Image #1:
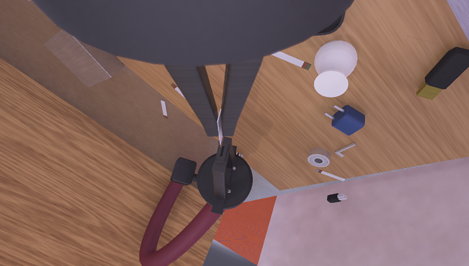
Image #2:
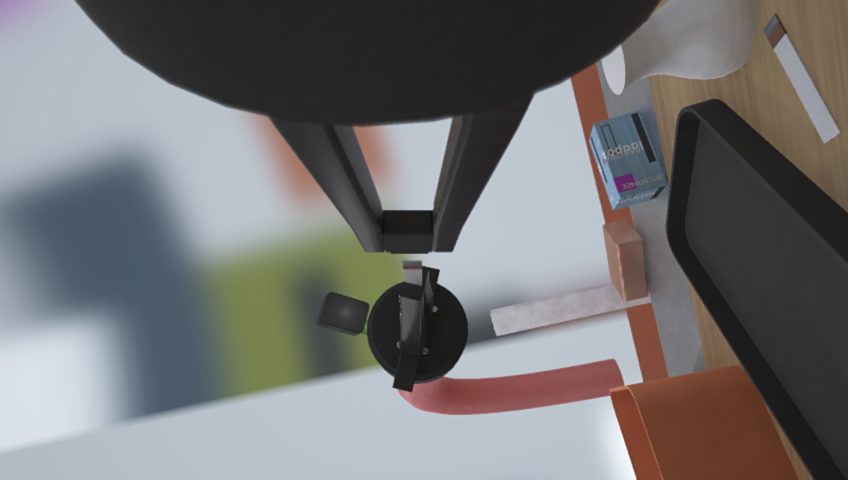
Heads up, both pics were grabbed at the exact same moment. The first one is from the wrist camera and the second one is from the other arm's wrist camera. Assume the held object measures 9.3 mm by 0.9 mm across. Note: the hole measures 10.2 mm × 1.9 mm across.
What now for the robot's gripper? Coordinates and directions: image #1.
It's lined up and straight, so push it straight in.

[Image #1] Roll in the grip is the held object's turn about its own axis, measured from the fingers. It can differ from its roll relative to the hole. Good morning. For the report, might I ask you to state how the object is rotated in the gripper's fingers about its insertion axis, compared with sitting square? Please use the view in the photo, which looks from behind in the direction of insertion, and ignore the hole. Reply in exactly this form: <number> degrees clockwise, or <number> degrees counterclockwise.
13 degrees clockwise

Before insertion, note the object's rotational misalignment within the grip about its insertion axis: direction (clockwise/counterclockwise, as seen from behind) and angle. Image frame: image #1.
Clockwise, 13°
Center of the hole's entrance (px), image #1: [222, 151]
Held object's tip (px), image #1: [221, 143]
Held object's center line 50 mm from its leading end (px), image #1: [219, 118]
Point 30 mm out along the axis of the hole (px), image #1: [221, 140]
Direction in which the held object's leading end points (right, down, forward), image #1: [-0.02, 0.37, 0.93]
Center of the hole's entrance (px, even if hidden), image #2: [409, 245]
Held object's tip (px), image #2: [411, 261]
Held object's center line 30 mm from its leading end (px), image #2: [413, 280]
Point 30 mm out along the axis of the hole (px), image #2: [411, 268]
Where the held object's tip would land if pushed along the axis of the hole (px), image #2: [410, 244]
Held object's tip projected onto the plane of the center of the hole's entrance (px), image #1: [222, 150]
